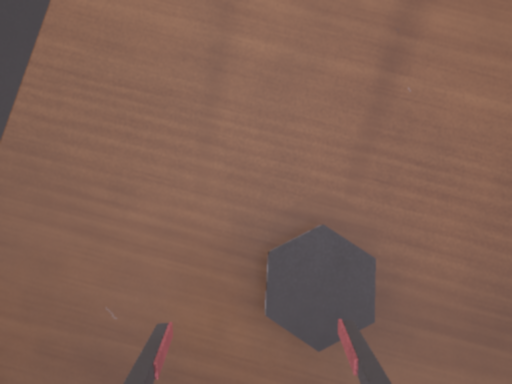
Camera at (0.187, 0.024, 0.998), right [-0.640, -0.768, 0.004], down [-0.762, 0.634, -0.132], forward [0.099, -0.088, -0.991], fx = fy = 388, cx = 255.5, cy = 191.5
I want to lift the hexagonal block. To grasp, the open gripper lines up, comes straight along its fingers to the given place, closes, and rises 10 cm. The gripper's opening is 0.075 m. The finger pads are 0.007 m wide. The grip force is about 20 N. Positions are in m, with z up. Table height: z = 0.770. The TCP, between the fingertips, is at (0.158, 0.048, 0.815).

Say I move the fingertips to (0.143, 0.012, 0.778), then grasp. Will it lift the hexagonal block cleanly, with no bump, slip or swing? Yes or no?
Yes

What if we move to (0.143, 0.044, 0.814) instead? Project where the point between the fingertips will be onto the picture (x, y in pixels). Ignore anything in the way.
(282, 346)

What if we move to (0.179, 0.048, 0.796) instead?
(229, 286)

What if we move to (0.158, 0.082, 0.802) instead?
(200, 368)

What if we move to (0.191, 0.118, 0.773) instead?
(120, 348)

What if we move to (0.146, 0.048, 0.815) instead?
(273, 349)

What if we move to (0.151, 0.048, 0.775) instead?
(263, 321)
